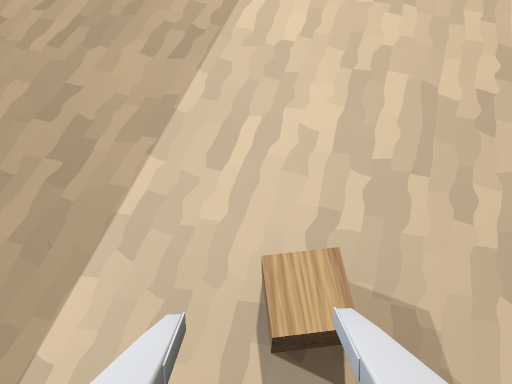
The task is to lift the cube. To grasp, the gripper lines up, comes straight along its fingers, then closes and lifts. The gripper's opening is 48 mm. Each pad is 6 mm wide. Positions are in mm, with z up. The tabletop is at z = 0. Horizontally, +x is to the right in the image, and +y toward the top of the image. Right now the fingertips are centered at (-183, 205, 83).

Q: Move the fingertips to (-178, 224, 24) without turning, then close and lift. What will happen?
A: A finger hits the cube on the way in.

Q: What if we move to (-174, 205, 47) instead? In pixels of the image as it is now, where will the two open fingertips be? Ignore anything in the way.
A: (223, 343) and (342, 339)

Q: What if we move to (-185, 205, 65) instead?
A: (189, 333) and (321, 328)

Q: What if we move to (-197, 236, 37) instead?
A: (179, 276) and (282, 272)

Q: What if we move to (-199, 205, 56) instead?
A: (157, 338) and (282, 334)

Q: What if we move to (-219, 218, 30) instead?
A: (130, 319) and (235, 316)

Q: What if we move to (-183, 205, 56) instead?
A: (197, 338) and (323, 334)

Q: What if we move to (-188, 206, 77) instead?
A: (176, 320) and (318, 315)

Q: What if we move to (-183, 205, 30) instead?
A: (206, 351) and (315, 347)
